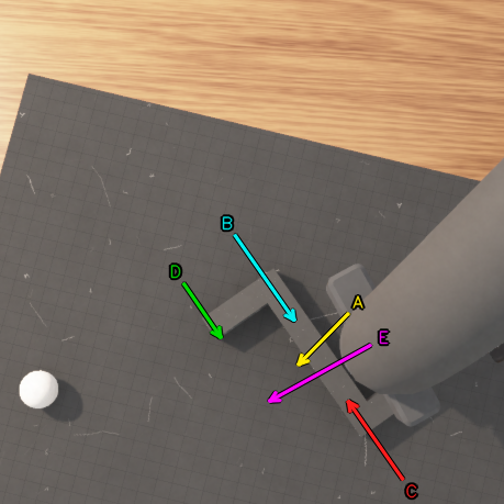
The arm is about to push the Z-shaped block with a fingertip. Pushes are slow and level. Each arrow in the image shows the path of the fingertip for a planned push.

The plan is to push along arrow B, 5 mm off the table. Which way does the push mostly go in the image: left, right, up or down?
down

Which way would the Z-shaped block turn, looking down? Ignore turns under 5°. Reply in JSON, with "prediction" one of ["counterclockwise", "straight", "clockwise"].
{"prediction": "straight"}
